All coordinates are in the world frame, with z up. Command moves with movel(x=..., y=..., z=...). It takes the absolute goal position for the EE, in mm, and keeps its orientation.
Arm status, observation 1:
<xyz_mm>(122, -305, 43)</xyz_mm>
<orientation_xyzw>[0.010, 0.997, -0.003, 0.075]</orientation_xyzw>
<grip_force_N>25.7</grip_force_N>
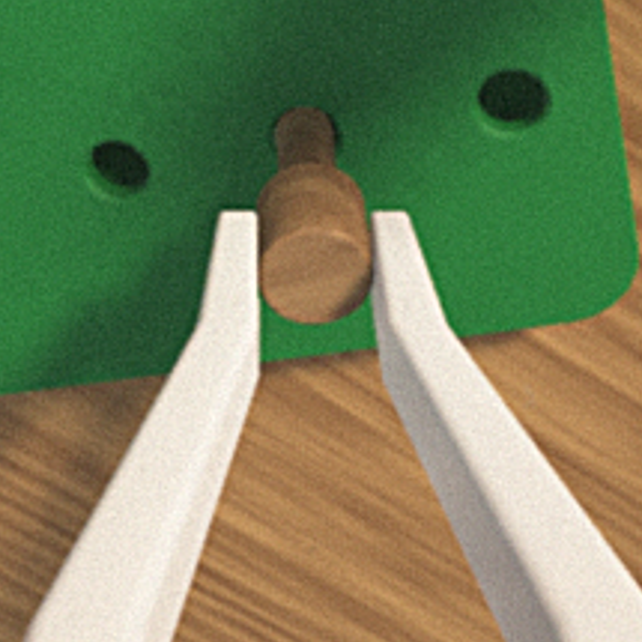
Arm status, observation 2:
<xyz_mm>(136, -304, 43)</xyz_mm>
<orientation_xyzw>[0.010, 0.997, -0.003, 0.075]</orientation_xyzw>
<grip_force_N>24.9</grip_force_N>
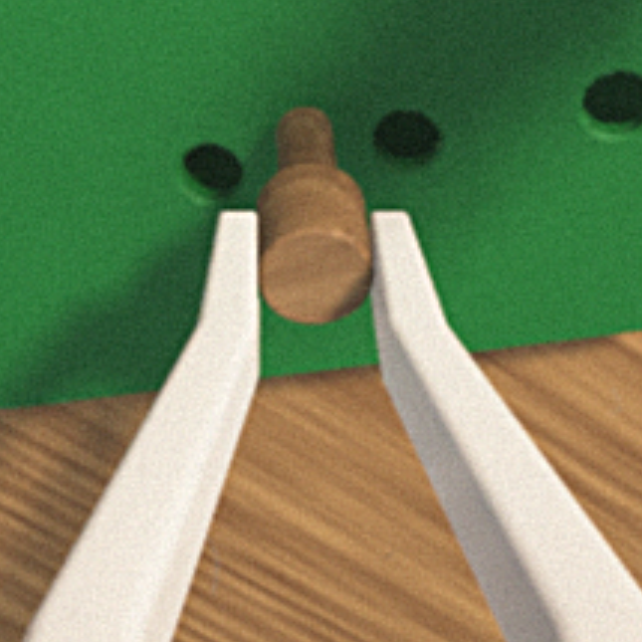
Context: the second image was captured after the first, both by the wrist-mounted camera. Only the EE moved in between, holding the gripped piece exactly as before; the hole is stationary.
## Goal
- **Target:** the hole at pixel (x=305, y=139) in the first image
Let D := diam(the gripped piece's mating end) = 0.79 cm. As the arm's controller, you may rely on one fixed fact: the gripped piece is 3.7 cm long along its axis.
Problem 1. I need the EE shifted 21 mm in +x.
movel(x=157, y=-304, z=43)
